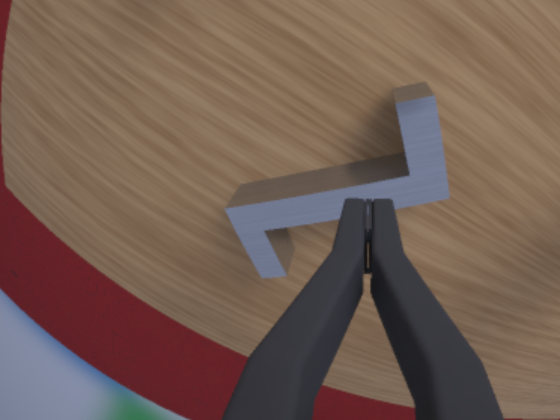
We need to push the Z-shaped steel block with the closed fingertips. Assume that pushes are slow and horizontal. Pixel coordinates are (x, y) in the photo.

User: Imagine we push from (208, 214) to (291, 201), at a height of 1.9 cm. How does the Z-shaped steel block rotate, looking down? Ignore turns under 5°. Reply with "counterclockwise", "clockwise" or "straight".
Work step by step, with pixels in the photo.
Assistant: In the photo, it goes mostly right.
The center of mass is at (333, 192).
The push's line passes through the center of mass.
Pushing right, through the center of mass, slides it with almost no turn.
Answer: straight
